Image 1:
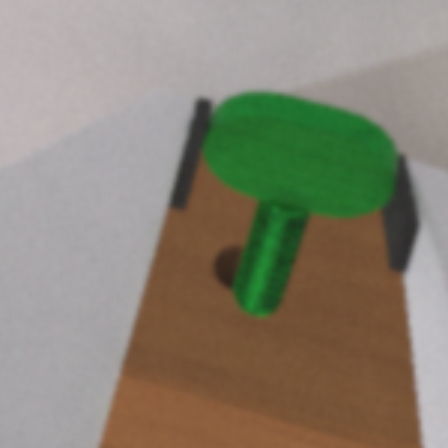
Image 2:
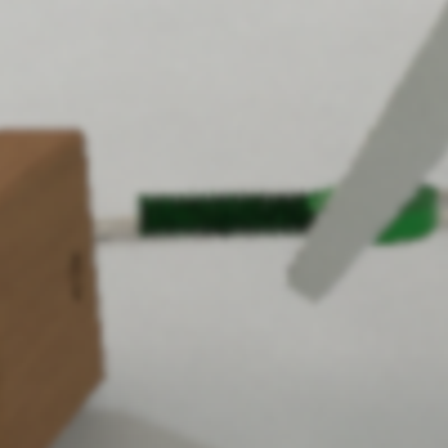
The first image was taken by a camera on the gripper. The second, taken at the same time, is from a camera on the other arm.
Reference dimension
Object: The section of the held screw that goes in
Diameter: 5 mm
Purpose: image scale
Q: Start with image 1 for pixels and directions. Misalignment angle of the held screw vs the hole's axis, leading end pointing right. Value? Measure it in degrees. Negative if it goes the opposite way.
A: 2
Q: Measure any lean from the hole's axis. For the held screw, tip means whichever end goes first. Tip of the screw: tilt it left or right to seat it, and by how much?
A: Left by 2°
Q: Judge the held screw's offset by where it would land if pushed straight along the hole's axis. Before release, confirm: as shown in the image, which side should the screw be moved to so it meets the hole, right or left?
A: Left
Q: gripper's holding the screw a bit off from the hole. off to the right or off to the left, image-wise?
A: to the right
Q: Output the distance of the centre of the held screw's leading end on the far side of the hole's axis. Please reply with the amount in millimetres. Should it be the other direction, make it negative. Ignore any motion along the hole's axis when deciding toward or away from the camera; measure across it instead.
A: -6.6
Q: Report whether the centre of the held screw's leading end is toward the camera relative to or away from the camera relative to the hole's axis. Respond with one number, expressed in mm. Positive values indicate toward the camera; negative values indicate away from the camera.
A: 6.6
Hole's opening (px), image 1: [238, 268]
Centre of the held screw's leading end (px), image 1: [257, 294]
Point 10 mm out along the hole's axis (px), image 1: [256, 214]
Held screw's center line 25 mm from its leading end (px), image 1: [305, 140]
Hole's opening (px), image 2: [76, 276]
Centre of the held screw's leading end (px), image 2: [140, 216]
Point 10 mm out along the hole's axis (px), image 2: [172, 277]
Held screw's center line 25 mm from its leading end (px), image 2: [396, 212]
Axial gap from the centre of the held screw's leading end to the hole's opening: 7.6 mm
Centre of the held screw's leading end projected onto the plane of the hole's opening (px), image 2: [66, 216]
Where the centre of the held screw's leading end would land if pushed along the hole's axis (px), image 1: [242, 333]
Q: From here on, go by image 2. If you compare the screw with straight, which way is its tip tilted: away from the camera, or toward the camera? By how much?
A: Toward the camera, 2 degrees
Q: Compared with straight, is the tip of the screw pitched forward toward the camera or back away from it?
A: The tip is pitched forward toward the camera.
